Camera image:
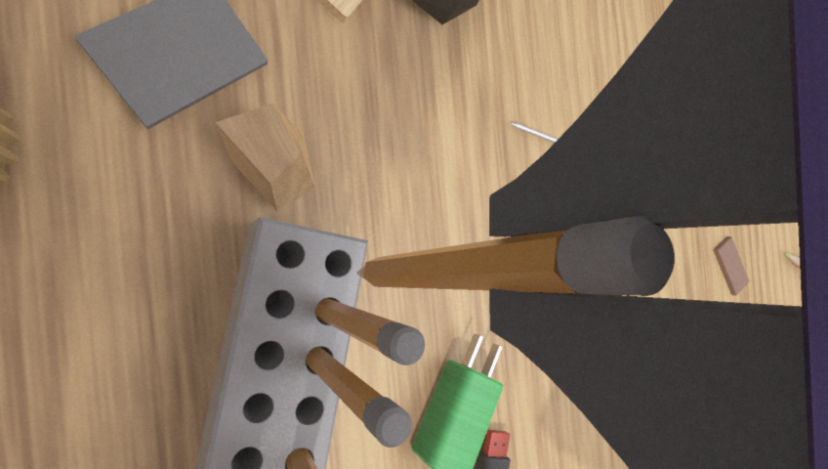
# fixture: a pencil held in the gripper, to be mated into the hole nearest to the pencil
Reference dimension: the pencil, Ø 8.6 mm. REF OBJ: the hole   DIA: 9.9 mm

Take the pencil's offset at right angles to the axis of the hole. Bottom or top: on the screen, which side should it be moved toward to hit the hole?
top
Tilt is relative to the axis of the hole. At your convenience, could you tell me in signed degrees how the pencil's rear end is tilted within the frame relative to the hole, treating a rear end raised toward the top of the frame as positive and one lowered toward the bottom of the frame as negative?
+3°
